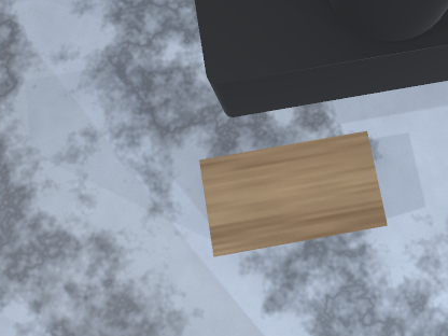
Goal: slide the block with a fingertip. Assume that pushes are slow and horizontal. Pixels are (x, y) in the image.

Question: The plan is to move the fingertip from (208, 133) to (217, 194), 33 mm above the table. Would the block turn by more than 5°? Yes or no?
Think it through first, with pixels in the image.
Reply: In the image, it goes mostly down.
The center of mass is at (291, 197).
The push's line passes left of the center of mass.
Pushing down, left of the center of mass, turns it counterclockwise.
Answer: Yes
